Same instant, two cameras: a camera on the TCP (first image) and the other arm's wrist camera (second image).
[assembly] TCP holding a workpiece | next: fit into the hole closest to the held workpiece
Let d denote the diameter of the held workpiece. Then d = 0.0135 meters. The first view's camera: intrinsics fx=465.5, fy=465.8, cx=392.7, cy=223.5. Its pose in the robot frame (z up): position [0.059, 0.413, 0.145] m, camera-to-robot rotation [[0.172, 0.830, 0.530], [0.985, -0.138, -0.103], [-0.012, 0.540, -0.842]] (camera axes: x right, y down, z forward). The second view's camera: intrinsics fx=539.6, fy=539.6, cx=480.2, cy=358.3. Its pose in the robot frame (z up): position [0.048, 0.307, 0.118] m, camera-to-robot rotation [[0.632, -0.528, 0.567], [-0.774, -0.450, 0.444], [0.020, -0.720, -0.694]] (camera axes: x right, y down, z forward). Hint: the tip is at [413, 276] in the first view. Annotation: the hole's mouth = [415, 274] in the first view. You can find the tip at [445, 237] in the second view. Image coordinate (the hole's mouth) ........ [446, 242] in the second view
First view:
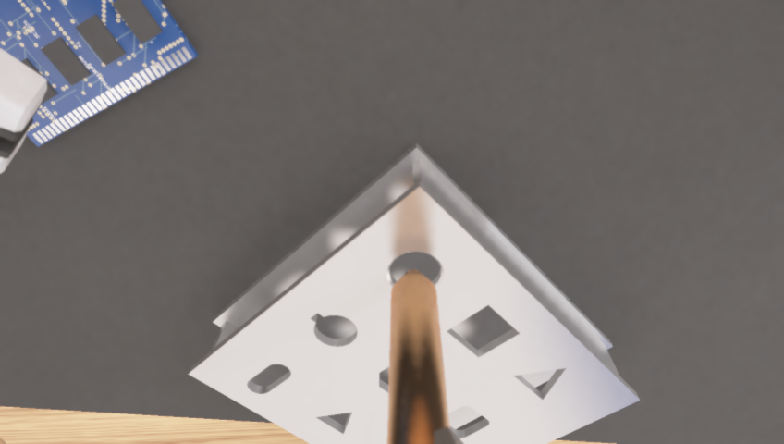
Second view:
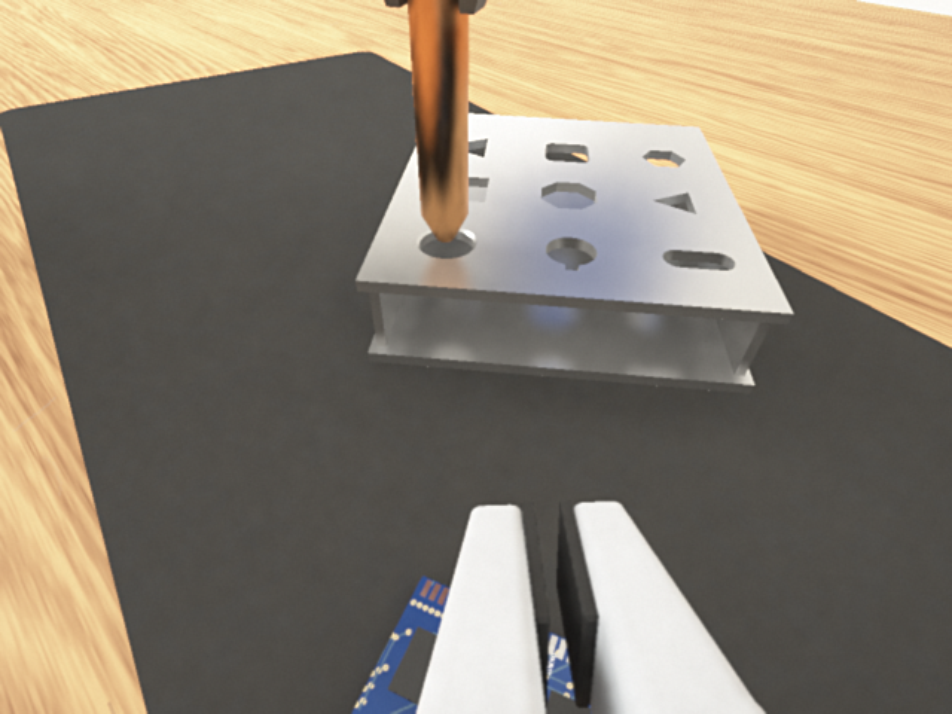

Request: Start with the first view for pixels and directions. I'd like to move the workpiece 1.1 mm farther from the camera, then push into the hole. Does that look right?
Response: Yes. It's already straight, so go ahead.

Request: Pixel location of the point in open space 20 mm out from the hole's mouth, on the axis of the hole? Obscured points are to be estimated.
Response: [417, 319]

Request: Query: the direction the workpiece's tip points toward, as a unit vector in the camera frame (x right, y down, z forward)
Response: [0.01, -0.54, 0.84]

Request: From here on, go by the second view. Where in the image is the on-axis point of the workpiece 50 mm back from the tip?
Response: [439, 46]

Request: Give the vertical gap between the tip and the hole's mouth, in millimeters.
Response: 2.4 mm

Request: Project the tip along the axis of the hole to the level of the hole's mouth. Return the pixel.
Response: [445, 244]

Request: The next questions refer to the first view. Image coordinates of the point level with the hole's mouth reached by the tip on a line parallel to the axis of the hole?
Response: [413, 271]

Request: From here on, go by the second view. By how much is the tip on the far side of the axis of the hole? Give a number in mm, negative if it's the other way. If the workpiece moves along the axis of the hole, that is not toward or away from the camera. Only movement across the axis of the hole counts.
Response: -1.2

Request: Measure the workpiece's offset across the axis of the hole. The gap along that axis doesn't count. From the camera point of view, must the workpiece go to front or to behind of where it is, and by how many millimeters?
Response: To behind, 1.2 mm
